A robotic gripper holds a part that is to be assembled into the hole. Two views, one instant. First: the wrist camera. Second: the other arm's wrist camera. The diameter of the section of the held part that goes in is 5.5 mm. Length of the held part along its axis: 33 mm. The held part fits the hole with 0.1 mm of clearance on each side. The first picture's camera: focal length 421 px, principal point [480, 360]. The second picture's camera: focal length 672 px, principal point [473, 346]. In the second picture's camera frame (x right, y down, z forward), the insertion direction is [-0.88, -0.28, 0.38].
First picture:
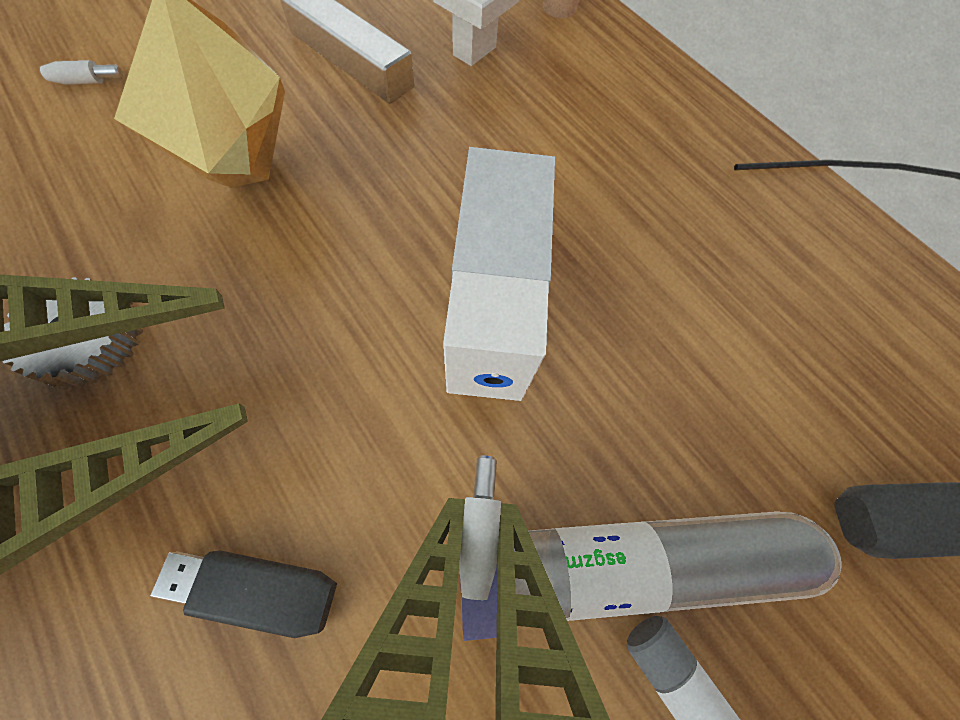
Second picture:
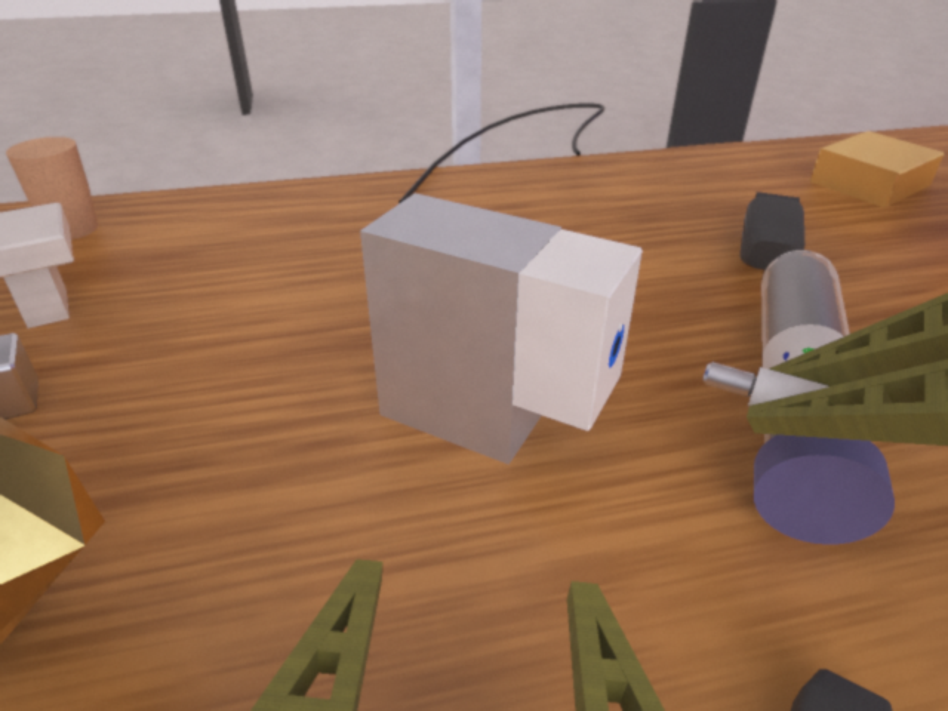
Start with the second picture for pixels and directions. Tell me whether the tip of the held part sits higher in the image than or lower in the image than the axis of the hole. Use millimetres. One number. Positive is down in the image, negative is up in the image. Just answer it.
0.0

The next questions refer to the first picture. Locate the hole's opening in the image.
[493, 380]

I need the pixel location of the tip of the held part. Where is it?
[487, 456]

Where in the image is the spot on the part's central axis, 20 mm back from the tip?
[480, 537]

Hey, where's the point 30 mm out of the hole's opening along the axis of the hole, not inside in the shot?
[483, 489]

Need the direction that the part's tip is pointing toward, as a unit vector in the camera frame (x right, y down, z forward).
[0.09, -0.92, 0.37]

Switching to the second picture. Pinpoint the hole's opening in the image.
[616, 346]

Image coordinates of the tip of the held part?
[705, 372]

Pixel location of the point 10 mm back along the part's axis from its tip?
[749, 385]

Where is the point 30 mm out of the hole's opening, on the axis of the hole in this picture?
[742, 383]

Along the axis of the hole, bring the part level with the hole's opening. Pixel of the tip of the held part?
[616, 346]

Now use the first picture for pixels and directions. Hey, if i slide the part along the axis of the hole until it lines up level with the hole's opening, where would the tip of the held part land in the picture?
[493, 381]
